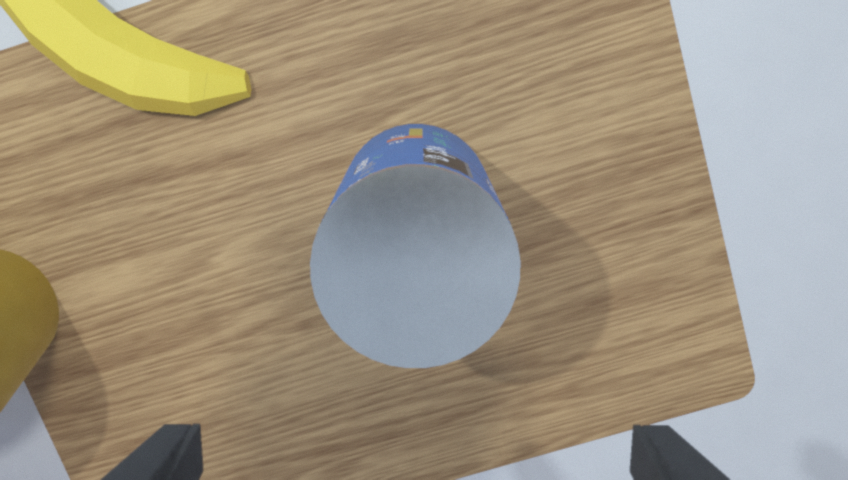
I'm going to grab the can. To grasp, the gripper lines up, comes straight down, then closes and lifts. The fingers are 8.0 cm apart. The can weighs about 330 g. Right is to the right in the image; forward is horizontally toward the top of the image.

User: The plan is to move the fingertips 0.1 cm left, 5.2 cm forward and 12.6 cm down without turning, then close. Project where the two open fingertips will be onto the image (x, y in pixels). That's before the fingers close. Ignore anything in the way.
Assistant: [289, 106] and [538, 107]

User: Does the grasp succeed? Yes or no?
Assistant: No

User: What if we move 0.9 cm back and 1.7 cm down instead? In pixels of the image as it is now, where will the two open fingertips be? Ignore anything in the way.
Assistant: [226, 444] and [607, 445]

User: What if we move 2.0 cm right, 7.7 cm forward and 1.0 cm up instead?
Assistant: [281, 16] and [807, 19]

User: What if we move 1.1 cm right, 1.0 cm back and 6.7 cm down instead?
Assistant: [311, 358] and [607, 359]

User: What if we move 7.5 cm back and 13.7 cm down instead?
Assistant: [310, 446] and [525, 446]

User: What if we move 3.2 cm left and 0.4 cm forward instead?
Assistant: [28, 425] and [461, 426]

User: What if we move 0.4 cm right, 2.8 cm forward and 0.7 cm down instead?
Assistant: [224, 291] and [651, 292]

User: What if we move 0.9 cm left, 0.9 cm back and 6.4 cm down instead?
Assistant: [233, 357] and [534, 358]
